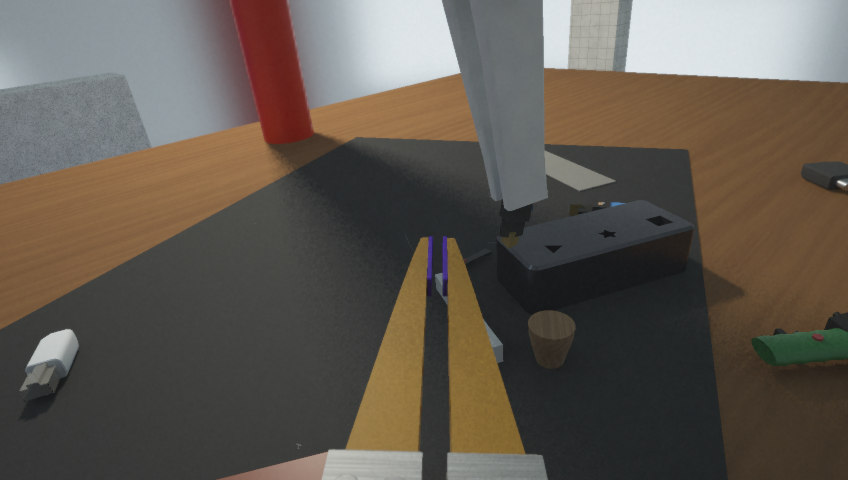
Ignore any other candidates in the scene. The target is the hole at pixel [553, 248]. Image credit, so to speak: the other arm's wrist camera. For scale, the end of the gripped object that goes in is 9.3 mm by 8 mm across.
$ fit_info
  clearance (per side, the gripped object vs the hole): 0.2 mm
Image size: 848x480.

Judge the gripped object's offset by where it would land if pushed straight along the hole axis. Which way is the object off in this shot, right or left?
It's off to the left.
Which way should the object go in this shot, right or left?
It should go right.
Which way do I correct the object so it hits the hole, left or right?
right
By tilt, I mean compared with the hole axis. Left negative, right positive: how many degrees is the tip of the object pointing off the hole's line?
-9°
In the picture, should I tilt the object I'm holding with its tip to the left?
No
